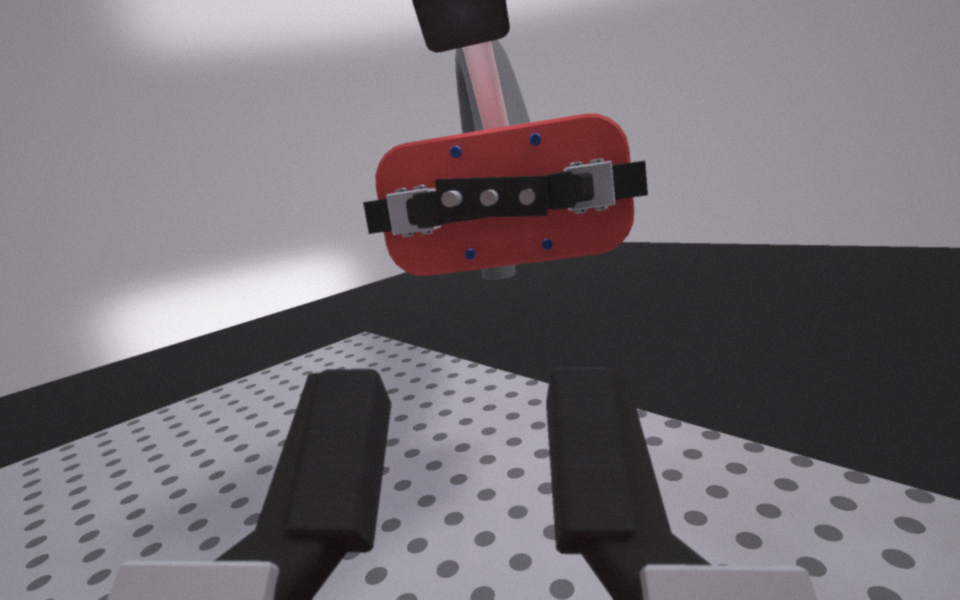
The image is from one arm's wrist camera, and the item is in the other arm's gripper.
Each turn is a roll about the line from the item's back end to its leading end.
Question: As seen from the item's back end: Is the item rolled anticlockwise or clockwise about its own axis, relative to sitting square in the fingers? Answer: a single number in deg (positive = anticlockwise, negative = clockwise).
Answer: 7
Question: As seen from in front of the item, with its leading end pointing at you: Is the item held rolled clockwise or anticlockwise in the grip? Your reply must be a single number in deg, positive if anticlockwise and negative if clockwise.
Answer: -7
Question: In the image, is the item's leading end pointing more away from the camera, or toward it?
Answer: Toward
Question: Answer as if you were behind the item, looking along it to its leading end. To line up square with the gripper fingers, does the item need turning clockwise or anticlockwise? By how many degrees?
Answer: 7° clockwise
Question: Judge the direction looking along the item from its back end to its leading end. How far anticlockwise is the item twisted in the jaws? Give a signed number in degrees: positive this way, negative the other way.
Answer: 7
